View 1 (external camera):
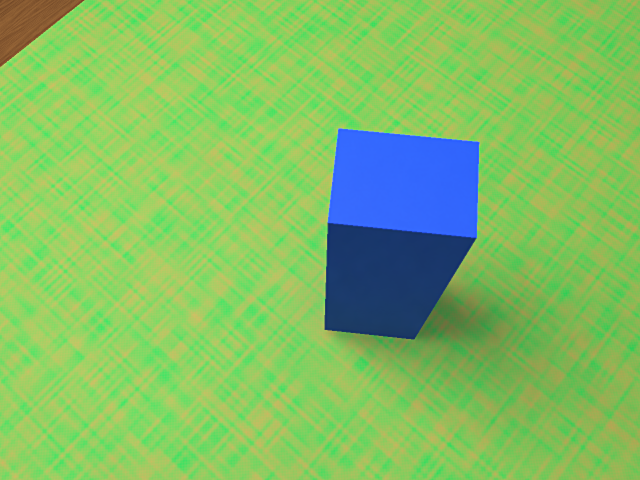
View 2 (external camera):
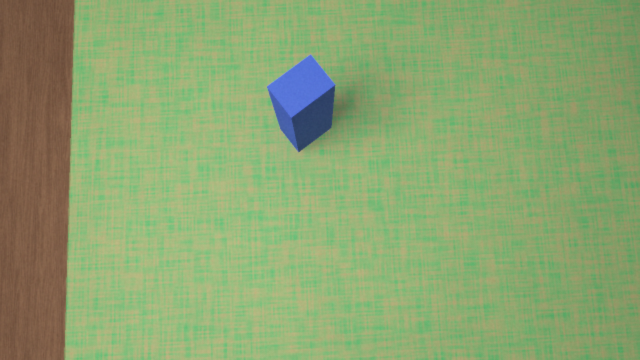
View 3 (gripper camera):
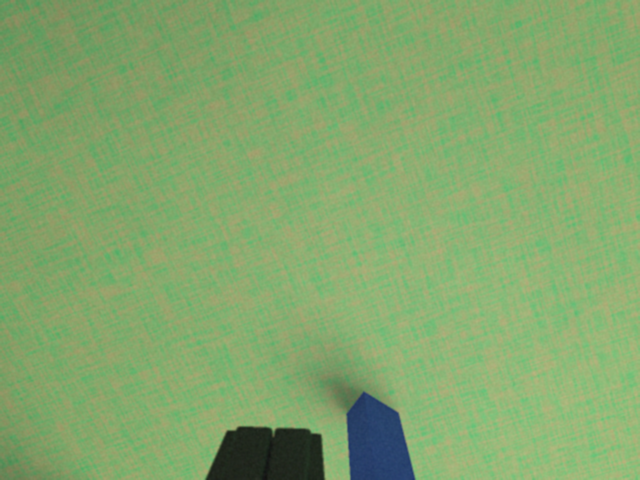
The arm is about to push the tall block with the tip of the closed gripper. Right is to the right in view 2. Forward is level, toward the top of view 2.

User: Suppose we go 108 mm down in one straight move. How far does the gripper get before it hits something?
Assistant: All the way
